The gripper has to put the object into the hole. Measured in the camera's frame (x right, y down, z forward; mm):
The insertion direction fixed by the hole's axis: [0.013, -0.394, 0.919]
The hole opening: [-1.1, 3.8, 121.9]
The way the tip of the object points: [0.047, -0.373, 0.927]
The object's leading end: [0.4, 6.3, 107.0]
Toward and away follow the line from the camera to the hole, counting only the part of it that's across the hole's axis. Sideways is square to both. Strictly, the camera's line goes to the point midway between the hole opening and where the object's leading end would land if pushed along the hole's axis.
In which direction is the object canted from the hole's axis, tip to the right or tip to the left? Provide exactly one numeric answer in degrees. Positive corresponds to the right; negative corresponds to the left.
2.0
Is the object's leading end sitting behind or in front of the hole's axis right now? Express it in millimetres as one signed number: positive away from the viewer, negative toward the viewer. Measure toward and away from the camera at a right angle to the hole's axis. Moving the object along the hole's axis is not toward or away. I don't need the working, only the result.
-3.6
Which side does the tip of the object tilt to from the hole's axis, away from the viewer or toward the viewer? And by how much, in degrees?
Away, 1.2°
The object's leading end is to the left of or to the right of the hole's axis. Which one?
Right
